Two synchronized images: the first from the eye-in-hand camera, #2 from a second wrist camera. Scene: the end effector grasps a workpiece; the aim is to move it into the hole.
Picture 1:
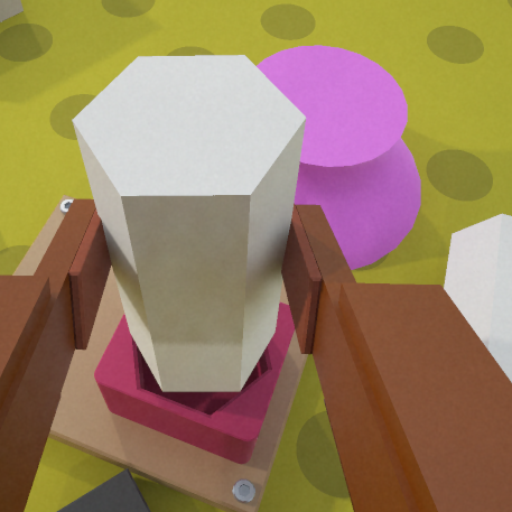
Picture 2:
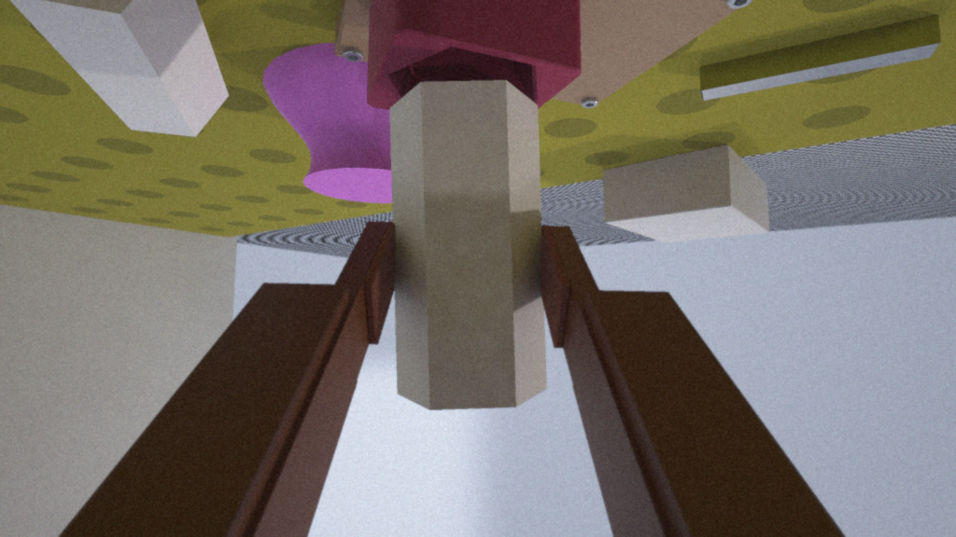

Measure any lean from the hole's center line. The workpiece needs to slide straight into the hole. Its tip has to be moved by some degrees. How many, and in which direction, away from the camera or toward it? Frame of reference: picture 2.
5 degrees, away from the camera.
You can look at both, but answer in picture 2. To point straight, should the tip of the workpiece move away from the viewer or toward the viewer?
away
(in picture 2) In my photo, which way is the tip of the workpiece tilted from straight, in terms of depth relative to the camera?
Toward the camera
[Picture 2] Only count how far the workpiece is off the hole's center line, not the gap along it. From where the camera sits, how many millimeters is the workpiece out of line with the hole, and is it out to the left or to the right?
0.7 mm, to the left
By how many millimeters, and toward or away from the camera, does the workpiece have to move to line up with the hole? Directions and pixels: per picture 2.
1.6 mm toward the camera.
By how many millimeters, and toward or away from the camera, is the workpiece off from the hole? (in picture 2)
1.6 mm away from the camera.
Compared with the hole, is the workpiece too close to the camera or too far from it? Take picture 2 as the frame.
Too far
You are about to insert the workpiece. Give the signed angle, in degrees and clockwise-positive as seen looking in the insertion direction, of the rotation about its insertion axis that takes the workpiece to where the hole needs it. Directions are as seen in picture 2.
+21°
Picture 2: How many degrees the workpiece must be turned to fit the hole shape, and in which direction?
21° clockwise
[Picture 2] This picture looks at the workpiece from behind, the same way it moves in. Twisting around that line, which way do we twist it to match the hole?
Clockwise.
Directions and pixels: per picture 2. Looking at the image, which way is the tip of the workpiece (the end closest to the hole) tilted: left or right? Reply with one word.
left
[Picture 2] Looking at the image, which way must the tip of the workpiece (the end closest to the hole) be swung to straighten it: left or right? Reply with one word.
right
